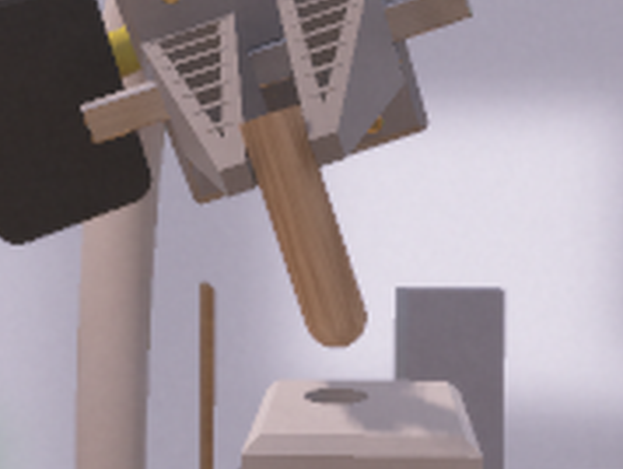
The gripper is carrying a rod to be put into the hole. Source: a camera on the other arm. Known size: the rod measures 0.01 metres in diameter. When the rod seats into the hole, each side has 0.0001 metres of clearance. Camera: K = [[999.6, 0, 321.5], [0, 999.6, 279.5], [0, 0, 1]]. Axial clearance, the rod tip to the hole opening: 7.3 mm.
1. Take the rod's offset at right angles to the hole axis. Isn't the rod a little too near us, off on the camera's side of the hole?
No
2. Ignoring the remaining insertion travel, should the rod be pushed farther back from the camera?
No.
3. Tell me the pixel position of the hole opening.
(336, 395)
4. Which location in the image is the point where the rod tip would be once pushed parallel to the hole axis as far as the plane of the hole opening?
(345, 390)
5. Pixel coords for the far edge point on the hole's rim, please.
(336, 387)
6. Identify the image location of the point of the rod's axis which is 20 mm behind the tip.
(306, 227)
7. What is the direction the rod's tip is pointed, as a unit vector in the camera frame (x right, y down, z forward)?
[0.31, 0.94, 0.13]
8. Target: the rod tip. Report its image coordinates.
(345, 346)
